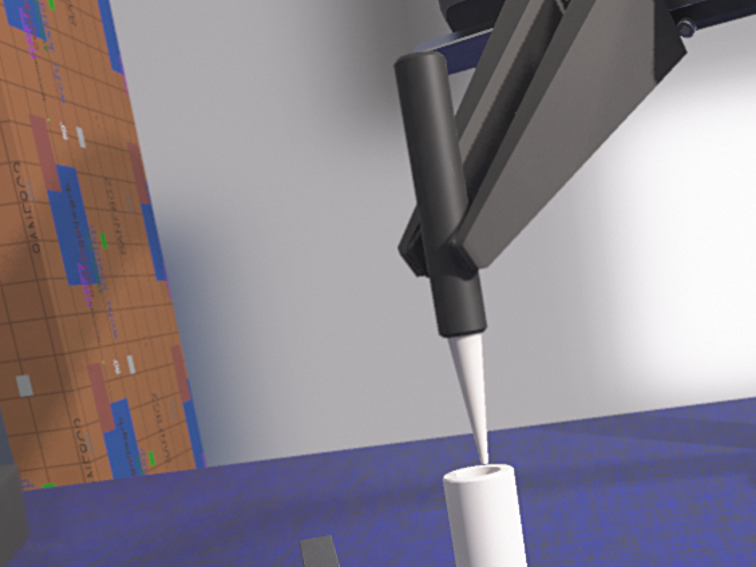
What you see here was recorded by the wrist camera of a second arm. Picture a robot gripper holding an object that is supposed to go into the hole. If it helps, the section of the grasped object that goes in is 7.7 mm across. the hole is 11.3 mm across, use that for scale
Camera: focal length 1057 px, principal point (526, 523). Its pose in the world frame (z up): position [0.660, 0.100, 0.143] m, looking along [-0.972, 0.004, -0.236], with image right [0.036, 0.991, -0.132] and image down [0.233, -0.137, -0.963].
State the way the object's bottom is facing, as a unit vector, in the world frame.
[0.02, 0.02, -1.00]
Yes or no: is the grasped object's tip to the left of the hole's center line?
No
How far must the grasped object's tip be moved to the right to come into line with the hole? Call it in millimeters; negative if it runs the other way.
-1.9
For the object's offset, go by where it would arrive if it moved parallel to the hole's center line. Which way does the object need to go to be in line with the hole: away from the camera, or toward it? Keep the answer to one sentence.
It needs to go away from the camera.
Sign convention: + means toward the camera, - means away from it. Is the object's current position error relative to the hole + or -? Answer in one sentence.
The error is +.
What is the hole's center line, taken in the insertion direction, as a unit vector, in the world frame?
[0.00, 0.00, -1.00]
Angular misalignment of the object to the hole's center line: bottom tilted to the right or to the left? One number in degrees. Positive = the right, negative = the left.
+1
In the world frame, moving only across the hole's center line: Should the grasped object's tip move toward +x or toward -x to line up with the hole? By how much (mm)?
4.0 mm -x
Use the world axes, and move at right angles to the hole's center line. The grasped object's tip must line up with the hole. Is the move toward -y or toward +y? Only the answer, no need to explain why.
-y
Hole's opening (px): (477, 472)
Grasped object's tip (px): (484, 463)
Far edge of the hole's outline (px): (477, 467)
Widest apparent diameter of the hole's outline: 48 px
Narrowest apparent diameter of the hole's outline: 9 px
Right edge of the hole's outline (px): (501, 468)
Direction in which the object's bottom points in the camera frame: [0.15, 0.96, 0.22]
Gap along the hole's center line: 2.5 mm
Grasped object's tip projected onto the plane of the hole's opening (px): (486, 473)
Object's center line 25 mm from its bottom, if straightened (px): (468, 355)
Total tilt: 1 degree
